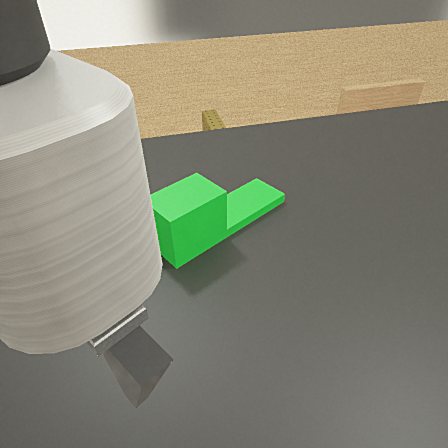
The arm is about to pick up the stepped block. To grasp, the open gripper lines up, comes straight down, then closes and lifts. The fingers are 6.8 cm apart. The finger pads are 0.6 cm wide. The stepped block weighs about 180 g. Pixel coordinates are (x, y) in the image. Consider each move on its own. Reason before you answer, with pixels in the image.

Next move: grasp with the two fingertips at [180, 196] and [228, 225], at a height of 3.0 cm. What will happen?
Way in: clear.
The fingers overlap it by 2.7 cm from their tips.
Width at the pads: 4.4 cm
Once gripped, the pads press on it head-on.
Weight: about 180 g
Center of mass: [199, 216], 0.4 cm horizontally from the middle of where it's gripped
The pads can hold that.
Answer: It's held firmly, and lifts cleanly.

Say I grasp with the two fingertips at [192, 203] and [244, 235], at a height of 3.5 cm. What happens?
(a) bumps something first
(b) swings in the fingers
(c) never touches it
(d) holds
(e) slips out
Way in: a finger hits the stepped block at [185, 184].
Answer: a

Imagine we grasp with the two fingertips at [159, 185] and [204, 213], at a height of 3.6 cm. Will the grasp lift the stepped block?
Way in: a finger hits the stepped block at [208, 196].
Answer: No

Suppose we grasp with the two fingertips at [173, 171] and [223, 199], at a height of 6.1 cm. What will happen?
Way in: clear.
Between the pads: nothing. They close 0.4 cm short of it.
Answer: The fingers miss it, and close on air.

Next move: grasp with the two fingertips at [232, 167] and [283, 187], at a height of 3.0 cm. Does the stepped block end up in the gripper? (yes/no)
Way in: clear.
Between the pads: nothing. They close 1.9 cm short of it.
Answer: no
